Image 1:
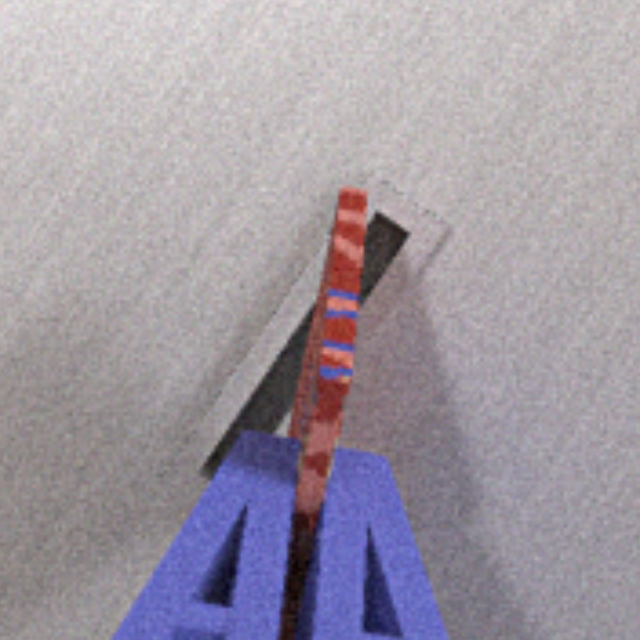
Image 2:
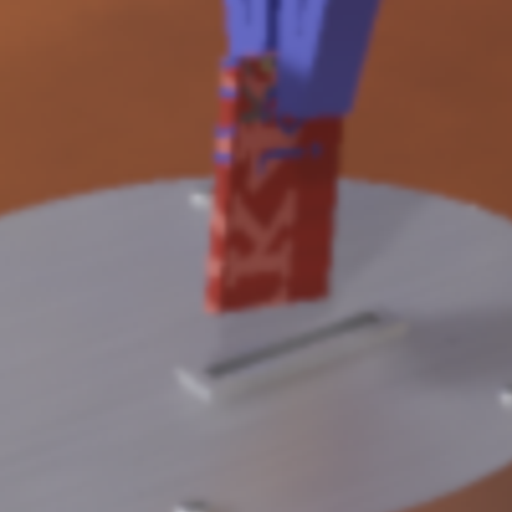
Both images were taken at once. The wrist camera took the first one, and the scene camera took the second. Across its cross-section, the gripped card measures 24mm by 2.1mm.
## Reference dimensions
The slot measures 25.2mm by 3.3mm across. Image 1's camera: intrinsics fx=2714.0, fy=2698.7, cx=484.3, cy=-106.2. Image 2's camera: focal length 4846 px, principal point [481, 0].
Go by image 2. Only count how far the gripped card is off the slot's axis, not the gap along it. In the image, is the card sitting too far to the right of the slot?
No

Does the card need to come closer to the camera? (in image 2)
No.

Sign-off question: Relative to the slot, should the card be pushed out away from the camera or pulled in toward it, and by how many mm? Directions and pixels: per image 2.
Out away from the camera, 1.6 mm

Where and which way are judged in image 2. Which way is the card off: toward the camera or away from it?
Toward the camera, 1.6 mm.

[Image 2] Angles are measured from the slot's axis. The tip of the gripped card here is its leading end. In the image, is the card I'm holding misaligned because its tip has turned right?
No

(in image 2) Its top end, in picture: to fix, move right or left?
left

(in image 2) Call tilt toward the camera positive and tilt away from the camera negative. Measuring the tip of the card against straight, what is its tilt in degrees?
+18°

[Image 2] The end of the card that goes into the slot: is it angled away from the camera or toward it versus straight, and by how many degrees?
Toward the camera, 18°
